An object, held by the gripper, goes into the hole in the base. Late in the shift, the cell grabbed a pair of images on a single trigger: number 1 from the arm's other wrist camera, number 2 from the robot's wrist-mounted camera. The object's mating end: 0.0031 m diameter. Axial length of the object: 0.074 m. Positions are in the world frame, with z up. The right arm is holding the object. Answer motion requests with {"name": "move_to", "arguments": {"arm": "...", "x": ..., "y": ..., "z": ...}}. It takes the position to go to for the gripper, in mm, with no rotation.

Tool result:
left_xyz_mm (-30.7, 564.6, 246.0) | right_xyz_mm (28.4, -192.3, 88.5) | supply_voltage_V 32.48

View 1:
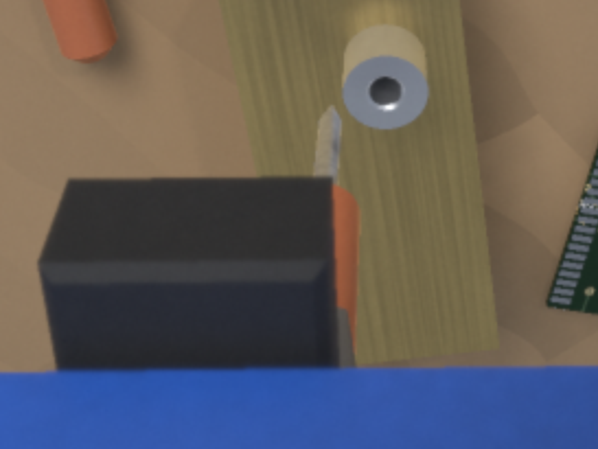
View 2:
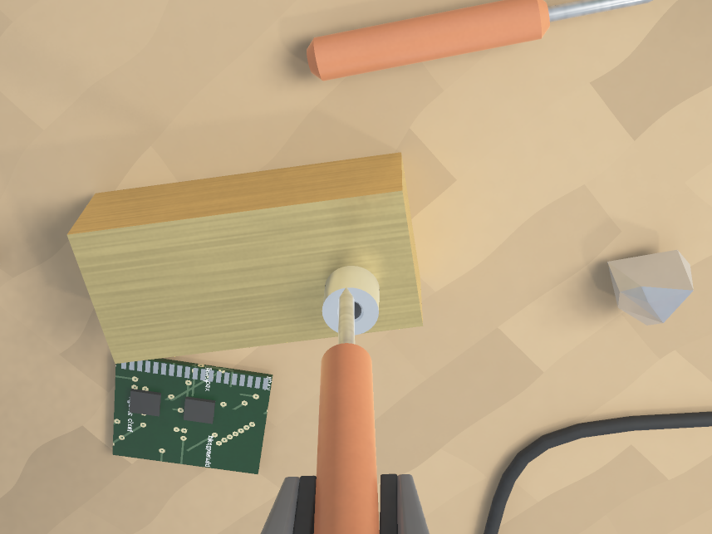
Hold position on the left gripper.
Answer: {"name": "move_to", "arguments": {"arm": "left", "x": -30.7, "y": 564.6, "z": 246.0}}

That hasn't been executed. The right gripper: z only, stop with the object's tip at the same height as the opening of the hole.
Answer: {"name": "move_to", "arguments": {"arm": "right", "x": 28.4, "y": -192.3, "z": 85.7}}
